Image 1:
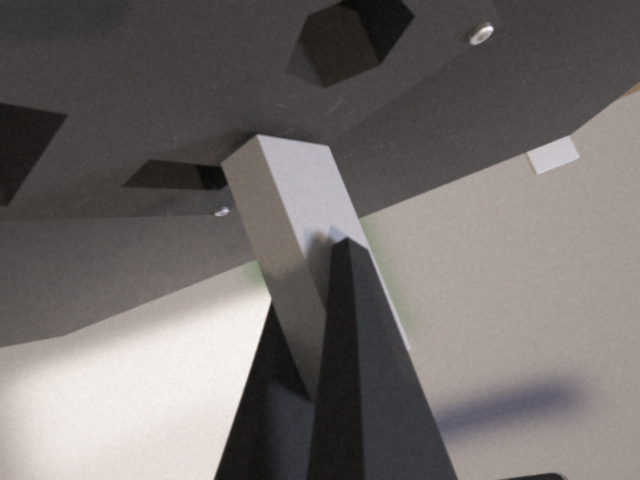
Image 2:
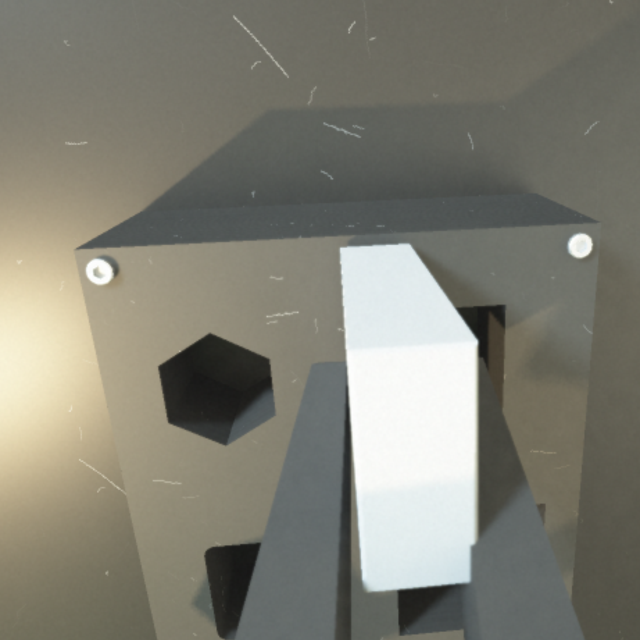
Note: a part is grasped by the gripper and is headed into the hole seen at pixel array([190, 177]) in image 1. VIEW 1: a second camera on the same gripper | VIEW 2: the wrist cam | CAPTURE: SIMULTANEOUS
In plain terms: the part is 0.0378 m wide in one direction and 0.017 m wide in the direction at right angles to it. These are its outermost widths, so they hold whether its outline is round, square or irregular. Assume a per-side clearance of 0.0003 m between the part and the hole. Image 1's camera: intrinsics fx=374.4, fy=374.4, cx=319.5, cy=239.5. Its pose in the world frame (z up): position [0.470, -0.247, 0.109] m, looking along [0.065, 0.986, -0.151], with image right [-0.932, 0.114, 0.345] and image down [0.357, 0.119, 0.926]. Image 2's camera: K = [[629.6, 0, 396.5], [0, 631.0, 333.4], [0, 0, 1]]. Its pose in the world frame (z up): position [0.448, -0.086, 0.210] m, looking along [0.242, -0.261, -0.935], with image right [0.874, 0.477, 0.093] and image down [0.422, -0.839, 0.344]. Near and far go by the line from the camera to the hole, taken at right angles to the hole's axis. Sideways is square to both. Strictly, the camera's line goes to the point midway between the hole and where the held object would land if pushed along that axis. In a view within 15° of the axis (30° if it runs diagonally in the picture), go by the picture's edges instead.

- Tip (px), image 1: x=278, y=152
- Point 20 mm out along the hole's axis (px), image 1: x=207, y=232
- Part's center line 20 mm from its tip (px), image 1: x=299, y=206
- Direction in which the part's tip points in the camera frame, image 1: [-0.36, -0.92, 0.11]
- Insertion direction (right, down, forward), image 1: [-0.34, -0.93, 0.15]
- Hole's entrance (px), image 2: x=471, y=373
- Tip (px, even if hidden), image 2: x=378, y=319
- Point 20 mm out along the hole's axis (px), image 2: x=488, y=407
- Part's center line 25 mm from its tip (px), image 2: x=386, y=351
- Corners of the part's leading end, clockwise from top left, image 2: x=342, y=249, x=406, y=245, x=411, y=383, x=351, y=387
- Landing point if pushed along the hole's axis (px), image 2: x=377, y=316
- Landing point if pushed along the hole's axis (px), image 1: x=276, y=146
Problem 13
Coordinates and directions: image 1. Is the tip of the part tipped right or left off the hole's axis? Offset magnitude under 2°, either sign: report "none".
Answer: none
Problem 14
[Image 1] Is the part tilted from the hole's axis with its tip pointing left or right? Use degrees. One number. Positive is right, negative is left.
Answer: -1
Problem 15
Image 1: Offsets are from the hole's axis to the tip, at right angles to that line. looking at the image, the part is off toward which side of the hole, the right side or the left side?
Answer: the right side
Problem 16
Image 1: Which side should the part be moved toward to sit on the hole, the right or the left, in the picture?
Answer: left
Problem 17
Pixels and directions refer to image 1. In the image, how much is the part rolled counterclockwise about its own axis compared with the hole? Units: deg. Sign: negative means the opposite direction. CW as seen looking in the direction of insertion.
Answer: 0
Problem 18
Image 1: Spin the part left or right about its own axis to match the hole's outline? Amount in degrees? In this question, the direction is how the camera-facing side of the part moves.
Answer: 0°
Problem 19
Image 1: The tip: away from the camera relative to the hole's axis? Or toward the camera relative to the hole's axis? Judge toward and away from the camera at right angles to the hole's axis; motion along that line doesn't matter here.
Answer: Toward
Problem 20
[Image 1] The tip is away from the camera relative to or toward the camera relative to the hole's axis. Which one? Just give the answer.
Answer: Toward
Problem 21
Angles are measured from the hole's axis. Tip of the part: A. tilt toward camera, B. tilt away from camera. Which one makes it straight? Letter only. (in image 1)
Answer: B
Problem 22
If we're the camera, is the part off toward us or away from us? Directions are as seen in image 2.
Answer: toward us
